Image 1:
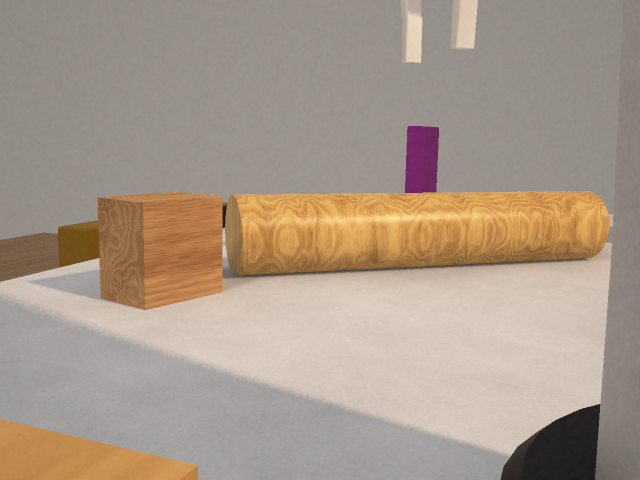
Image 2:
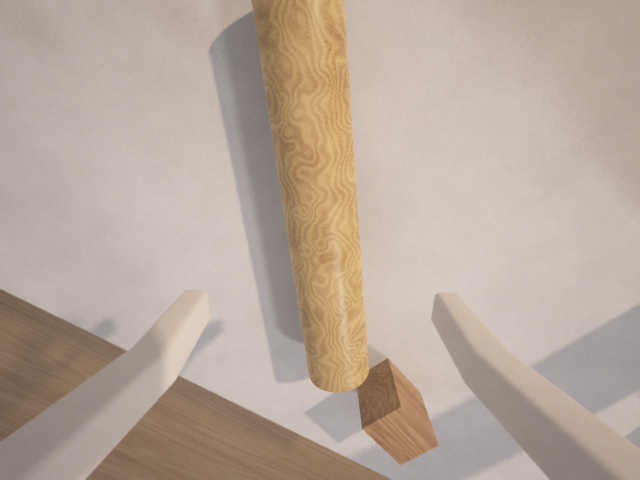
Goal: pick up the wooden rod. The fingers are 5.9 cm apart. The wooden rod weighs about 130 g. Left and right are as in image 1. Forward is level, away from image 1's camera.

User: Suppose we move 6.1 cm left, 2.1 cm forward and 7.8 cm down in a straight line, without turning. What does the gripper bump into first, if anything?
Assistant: The wooden rod
